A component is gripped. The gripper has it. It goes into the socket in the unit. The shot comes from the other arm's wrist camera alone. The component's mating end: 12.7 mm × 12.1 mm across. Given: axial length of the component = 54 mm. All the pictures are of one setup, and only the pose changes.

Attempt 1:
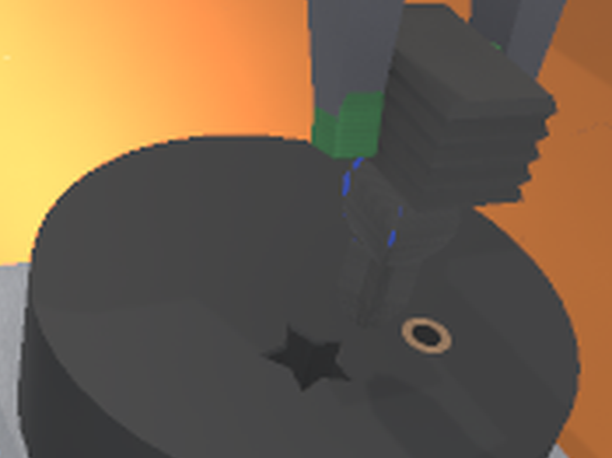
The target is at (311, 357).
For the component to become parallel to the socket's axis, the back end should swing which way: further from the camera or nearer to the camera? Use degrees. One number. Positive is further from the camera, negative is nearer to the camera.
-2
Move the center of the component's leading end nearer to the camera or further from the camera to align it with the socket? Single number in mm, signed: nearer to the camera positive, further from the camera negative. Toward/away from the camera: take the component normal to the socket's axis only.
5.6
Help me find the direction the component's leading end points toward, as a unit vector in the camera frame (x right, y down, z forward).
[-0.23, 0.79, 0.57]

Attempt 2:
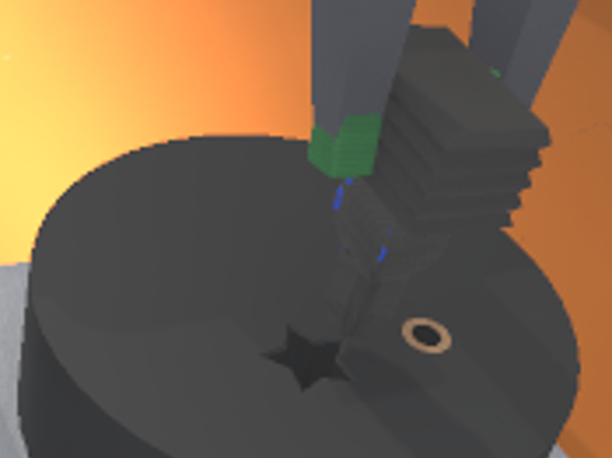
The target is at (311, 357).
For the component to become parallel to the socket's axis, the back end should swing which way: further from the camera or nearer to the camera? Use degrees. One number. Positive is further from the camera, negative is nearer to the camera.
-1
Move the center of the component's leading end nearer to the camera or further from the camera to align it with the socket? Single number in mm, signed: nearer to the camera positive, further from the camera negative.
6.8
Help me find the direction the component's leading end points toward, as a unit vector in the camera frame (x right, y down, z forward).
[-0.29, 0.76, 0.59]

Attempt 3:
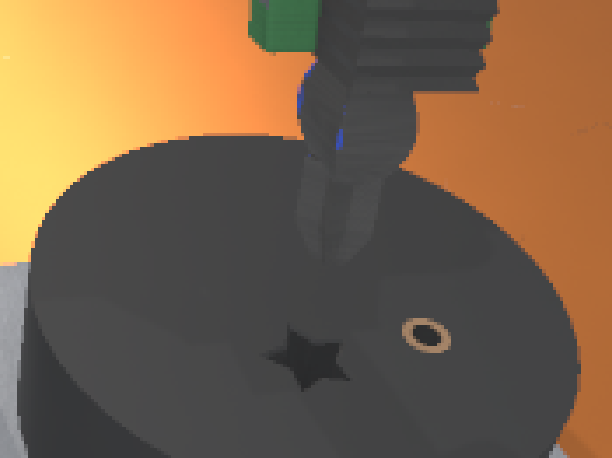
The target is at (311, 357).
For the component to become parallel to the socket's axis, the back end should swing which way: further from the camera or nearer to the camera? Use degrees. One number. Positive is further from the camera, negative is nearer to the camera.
-7
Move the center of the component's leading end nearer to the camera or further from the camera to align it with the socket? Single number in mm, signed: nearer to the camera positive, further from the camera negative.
-2.4
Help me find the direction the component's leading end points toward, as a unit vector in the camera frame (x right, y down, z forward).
[-0.17, 0.85, 0.49]

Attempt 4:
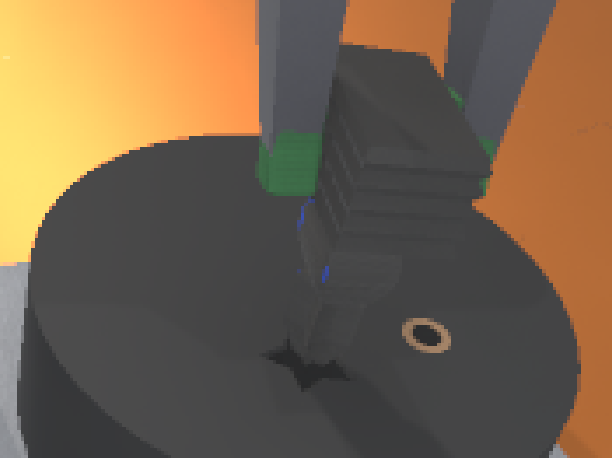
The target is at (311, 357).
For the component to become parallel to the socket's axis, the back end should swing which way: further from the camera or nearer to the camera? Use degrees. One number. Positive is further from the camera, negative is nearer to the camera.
-1
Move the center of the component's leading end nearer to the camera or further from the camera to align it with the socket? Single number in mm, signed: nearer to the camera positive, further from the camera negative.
0.1
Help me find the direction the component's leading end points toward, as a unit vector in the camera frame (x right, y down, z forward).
[-0.27, 0.77, 0.58]

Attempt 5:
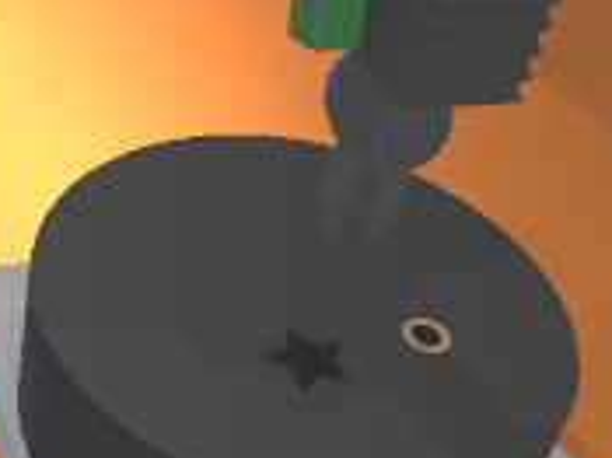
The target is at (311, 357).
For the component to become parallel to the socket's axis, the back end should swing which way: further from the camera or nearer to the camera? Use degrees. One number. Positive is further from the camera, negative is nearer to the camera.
0
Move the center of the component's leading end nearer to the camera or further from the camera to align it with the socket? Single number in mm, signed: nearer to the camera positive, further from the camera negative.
0.0
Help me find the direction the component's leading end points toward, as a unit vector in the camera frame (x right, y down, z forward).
[-0.24, 0.77, 0.60]

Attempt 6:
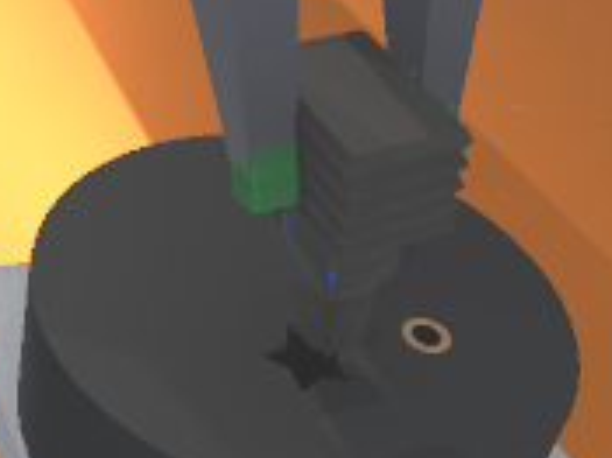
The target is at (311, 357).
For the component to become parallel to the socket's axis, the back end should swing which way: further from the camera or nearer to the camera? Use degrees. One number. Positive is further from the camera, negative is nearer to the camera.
4
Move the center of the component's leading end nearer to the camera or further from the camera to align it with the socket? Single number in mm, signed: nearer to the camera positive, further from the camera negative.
1.4
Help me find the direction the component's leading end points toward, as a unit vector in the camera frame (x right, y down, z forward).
[-0.09, 0.75, 0.65]

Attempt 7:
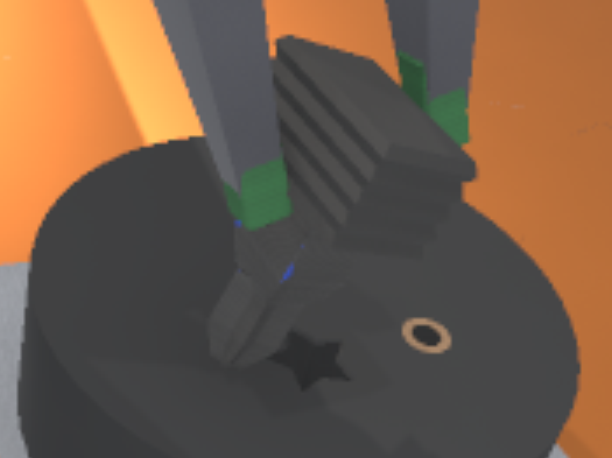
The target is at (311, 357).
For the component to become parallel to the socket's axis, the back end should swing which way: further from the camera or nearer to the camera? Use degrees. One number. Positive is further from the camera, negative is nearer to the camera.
-11
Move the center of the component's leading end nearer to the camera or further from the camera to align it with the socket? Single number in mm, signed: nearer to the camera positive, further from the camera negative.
-7.4
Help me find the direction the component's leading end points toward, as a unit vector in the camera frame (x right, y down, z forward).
[-0.48, 0.77, 0.41]

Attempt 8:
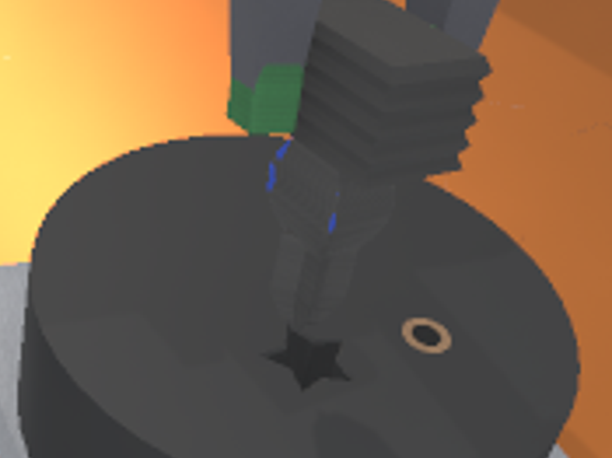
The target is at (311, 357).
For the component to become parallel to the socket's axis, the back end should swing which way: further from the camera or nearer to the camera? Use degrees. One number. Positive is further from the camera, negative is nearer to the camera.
-6
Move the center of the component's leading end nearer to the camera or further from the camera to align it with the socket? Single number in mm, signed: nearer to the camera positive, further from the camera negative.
-4.5
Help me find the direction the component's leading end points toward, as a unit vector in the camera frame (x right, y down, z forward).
[-0.21, 0.84, 0.51]
